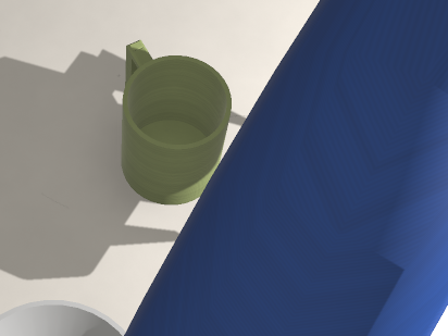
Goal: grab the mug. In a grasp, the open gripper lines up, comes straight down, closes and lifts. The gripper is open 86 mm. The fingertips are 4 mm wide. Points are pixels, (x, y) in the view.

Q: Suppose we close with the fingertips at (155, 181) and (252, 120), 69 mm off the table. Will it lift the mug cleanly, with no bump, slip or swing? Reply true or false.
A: false
